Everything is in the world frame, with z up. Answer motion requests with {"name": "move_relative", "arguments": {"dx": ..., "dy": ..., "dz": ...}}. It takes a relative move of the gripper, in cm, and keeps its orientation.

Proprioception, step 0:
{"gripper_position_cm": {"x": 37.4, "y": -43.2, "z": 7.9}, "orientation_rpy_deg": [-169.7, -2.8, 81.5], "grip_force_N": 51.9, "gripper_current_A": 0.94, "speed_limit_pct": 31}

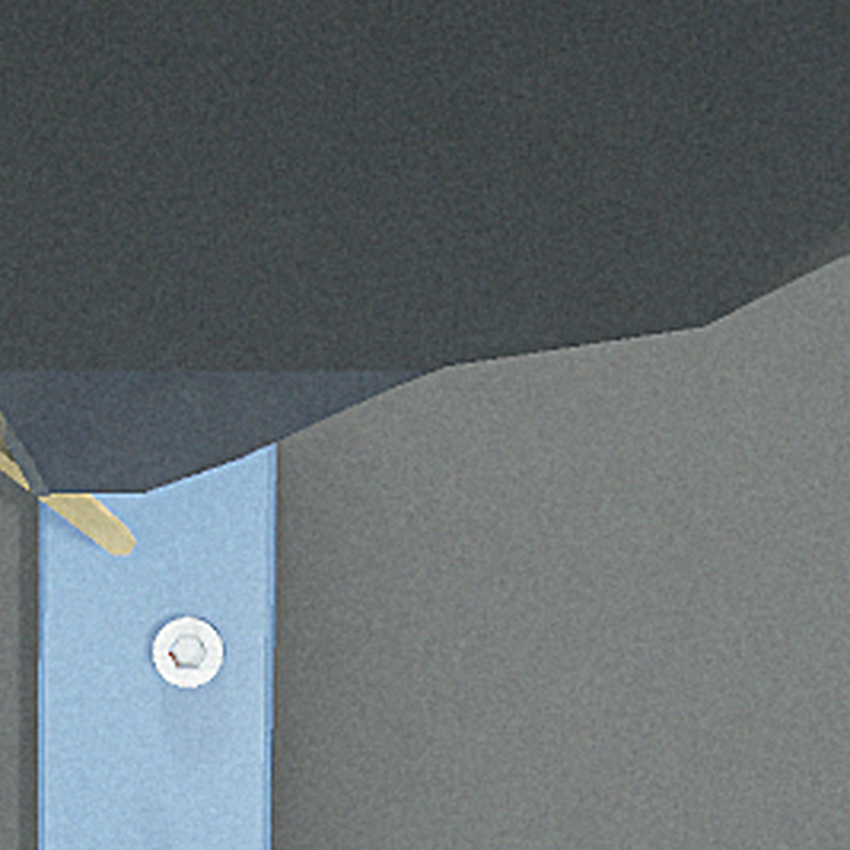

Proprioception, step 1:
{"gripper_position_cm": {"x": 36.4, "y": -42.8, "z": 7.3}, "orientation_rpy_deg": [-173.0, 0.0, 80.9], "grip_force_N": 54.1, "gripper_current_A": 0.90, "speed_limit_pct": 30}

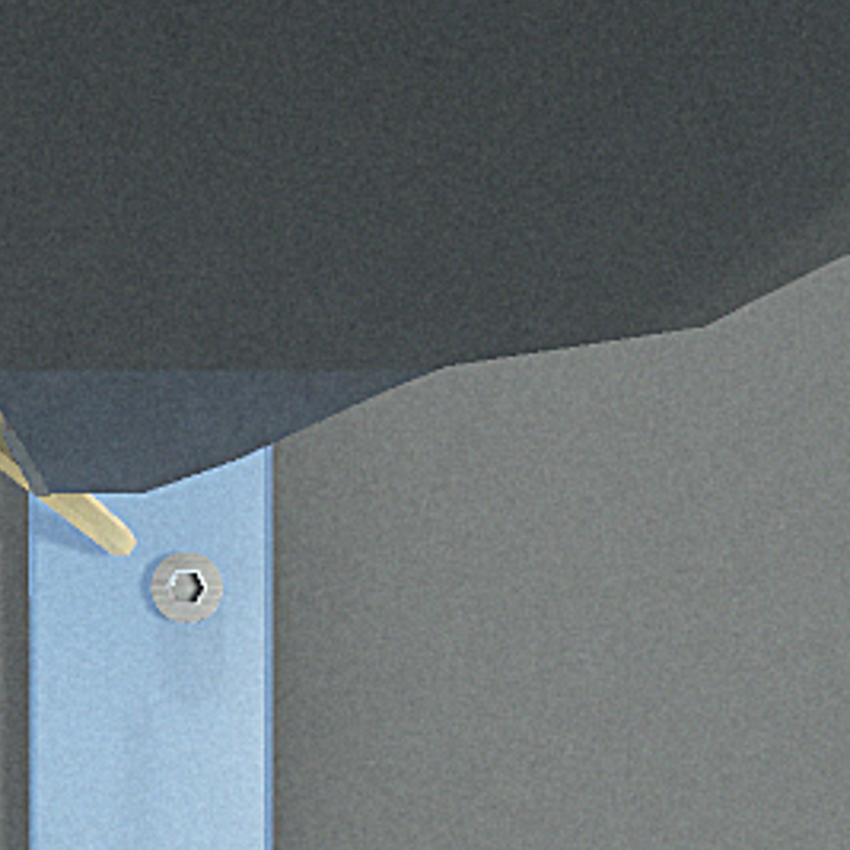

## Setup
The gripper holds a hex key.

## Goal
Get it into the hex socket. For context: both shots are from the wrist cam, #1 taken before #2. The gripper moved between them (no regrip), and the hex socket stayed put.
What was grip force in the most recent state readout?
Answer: 54.1 N
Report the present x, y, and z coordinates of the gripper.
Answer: {"x": 36.4, "y": -42.8, "z": 7.3}
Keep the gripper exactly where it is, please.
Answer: {"name": "move_relative", "arguments": {"dx": 0.0, "dy": 0.0, "dz": 0.0}}
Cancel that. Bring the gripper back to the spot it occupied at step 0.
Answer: {"name": "move_relative", "arguments": {"dx": 1.0, "dy": -0.4, "dz": 0.6}}
